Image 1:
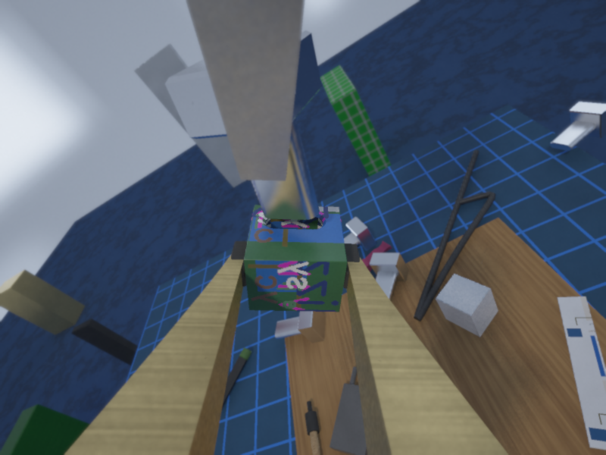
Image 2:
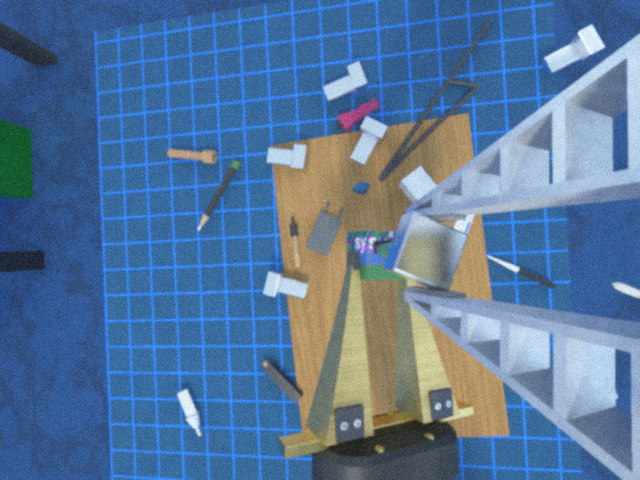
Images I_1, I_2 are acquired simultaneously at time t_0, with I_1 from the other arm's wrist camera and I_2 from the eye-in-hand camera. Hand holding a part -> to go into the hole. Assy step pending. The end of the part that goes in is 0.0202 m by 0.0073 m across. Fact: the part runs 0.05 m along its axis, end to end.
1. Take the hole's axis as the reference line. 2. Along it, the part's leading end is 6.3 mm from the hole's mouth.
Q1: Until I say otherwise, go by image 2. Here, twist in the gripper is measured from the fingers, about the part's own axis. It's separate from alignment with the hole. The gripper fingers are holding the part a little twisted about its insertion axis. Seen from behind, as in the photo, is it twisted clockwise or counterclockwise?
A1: Clockwise

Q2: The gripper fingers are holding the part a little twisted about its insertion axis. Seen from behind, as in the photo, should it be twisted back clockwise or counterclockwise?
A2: Counterclockwise

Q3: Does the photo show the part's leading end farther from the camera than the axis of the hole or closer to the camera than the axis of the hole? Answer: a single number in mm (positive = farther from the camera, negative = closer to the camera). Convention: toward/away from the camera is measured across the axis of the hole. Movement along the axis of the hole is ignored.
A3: -1.1

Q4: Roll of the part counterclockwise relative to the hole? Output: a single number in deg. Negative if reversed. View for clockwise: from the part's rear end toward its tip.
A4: -20

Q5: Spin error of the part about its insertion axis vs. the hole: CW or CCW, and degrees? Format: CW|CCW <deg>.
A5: CW 20

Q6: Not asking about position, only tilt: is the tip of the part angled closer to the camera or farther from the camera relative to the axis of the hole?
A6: Farther

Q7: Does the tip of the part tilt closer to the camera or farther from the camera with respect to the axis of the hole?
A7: Farther
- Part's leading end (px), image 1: (291, 213)
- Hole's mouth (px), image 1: (294, 220)
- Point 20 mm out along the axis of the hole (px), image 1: (295, 171)
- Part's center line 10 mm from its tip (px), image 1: (283, 188)
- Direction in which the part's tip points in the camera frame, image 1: [0.23, 0.77, 0.59]
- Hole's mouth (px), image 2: (387, 246)
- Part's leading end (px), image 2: (392, 253)
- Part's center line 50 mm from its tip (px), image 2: (432, 251)
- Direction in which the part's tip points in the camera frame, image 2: [-0.14, 0.06, 0.99]
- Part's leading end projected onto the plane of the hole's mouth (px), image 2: (386, 253)
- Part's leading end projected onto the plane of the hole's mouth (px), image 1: (291, 228)
